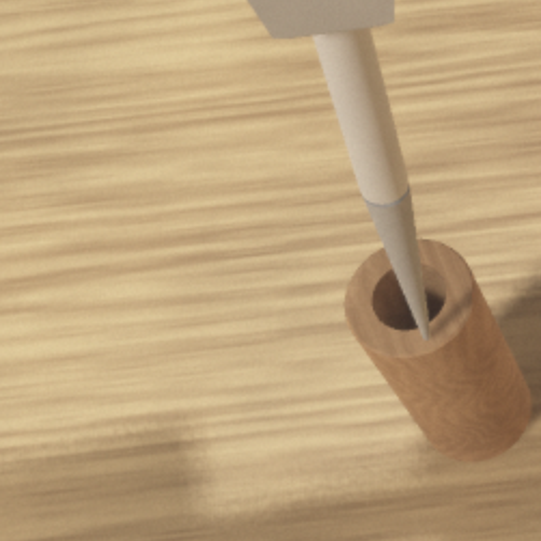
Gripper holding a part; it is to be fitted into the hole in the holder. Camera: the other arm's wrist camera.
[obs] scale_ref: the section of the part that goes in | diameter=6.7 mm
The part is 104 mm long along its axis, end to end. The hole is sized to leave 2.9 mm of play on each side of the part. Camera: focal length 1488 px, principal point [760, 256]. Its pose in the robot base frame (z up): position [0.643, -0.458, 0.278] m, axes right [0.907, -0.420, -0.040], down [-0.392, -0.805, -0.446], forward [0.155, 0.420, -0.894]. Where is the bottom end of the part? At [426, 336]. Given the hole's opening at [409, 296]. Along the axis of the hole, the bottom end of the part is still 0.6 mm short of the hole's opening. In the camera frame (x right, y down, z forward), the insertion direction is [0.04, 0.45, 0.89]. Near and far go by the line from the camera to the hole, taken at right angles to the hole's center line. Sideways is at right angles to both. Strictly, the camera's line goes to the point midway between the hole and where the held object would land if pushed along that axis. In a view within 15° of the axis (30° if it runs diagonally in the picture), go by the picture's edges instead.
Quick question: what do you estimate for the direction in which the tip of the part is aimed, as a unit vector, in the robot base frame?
[-0.13, -0.04, -0.99]
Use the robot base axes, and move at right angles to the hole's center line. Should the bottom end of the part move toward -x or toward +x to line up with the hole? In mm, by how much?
-x, 0.3 mm
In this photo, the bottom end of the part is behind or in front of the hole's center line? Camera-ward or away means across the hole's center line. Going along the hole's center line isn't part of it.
In front
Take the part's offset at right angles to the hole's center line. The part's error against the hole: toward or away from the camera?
Toward
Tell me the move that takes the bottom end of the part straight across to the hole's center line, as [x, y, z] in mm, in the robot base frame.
[-0.3, 8.7, 0.0]
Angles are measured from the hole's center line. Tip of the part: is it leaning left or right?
Left.
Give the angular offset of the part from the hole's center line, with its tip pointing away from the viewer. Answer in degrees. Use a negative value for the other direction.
-1
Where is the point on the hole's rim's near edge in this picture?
[426, 324]
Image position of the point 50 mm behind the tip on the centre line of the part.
[378, 163]
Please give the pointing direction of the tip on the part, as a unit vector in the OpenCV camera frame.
[-0.06, 0.52, 0.85]
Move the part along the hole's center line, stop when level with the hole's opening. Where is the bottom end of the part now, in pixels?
[427, 338]
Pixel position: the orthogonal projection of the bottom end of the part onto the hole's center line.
[408, 294]
